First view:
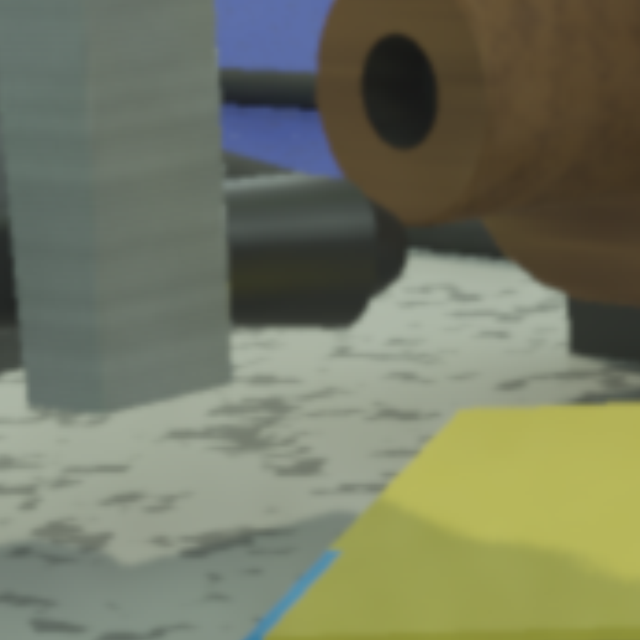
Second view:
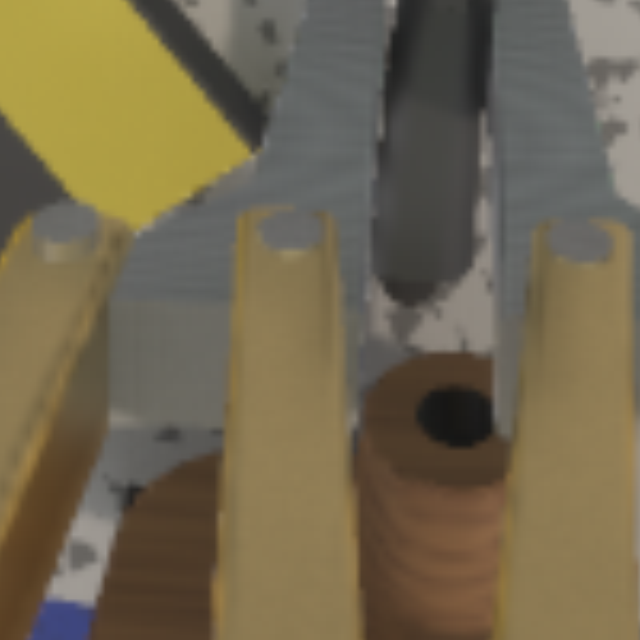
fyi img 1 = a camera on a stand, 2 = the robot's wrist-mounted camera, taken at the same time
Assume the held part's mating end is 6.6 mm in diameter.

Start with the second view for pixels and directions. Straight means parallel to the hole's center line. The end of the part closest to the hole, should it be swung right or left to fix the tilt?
It should be swung right.
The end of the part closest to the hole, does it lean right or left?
It leans left.
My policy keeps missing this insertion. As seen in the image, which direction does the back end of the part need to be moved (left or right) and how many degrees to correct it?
Left, 3 degrees
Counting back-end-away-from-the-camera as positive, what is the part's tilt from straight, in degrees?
-5 degrees
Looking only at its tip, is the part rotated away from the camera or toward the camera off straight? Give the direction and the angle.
Away from the camera, 5°
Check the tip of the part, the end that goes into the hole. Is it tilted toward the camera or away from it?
Away from it
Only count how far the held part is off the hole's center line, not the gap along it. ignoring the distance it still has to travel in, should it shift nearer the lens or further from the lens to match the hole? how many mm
nearer the lens, 8.5 mm
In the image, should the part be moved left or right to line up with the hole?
Right
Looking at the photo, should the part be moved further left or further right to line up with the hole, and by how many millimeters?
Further right, 5.3 mm
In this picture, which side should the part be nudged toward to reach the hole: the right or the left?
It should be nudged toward the right.
